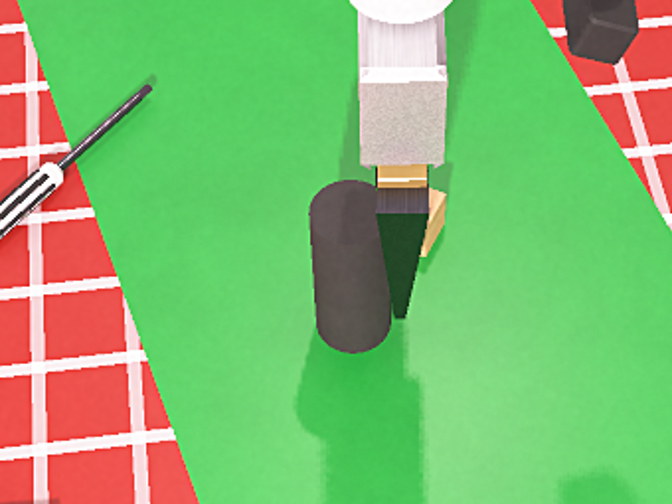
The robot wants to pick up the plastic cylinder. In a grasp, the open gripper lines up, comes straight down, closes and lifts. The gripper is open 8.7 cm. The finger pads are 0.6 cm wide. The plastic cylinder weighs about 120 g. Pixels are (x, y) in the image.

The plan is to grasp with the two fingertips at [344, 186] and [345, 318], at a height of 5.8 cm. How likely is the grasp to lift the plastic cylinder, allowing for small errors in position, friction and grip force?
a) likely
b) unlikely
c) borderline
a
